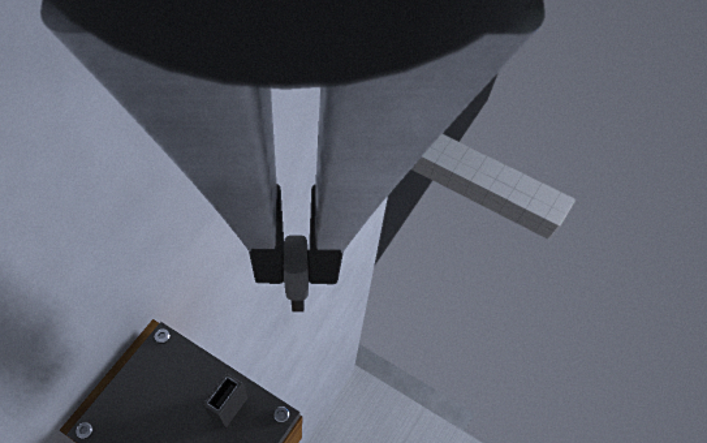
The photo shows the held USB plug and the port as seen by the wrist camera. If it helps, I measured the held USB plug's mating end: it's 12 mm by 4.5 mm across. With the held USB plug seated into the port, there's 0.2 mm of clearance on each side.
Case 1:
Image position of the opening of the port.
x=222, y=393

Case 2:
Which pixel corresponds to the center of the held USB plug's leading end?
x=298, y=297

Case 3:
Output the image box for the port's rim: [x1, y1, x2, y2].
[207, 377, 237, 410]

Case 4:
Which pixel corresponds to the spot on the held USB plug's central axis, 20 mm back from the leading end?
x=296, y=270

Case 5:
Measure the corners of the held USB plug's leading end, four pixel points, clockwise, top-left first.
x=292, y=282, x=304, y=282, x=304, y=312, x=291, y=312

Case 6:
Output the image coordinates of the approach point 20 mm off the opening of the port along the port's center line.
x=215, y=376

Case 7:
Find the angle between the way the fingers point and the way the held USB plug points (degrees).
6 degrees

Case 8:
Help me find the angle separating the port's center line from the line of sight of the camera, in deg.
19 degrees

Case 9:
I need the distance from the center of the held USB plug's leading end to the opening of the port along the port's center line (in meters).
0.0180 m

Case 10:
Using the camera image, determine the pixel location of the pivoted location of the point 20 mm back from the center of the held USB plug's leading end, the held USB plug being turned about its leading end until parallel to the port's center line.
x=298, y=268

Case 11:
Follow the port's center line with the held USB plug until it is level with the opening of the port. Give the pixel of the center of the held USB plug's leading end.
x=298, y=318

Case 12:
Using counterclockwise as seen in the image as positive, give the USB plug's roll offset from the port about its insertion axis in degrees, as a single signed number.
33

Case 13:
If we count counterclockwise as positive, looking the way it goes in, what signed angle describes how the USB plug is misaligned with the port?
33°

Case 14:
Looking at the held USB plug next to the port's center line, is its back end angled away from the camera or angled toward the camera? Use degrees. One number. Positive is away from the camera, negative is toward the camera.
-1

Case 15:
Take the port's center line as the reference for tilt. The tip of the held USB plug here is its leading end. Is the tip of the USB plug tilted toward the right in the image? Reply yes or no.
yes

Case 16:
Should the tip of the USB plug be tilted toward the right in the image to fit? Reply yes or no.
no

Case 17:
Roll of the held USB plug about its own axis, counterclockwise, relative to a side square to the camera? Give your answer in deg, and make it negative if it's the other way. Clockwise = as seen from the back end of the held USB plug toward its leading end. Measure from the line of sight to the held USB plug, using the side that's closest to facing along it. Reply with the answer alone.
-4

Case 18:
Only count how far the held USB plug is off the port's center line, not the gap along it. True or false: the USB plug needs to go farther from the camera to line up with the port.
False
